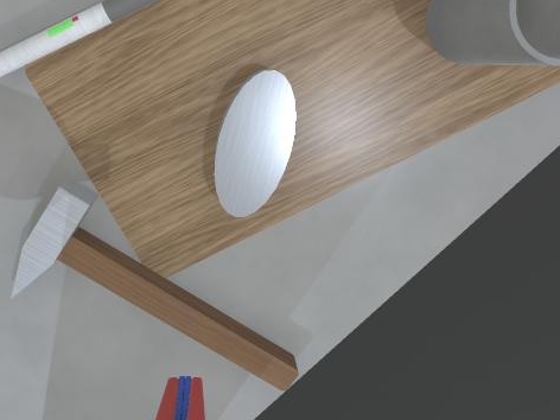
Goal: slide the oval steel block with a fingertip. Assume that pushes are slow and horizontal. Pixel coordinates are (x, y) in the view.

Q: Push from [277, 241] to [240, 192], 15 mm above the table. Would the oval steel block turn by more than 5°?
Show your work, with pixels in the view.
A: In the view, it goes mostly up.
The center of mass is at [253, 142].
The push's line passes left of the center of mass.
Pushing up, left of the center of mass, turns it clockwise.
Answer: Yes
